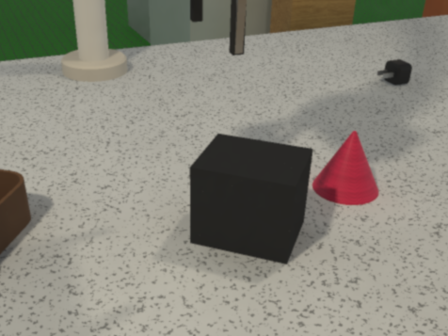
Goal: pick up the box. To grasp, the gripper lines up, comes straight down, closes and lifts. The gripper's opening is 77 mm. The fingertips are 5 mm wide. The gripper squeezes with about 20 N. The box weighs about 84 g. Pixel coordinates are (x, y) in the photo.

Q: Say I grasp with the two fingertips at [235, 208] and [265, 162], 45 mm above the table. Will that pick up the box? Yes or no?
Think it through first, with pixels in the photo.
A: Way in: clear.
The fingers overlap it by 23 mm from their tips.
Width at the pads: 63 mm
Once gripped, the pads press on it head-on.
Weight: about 84 g
Center of mass: [251, 196], 2 mm horizontally from the middle of where it's gripped
The pads can hold that.
Answer: Yes
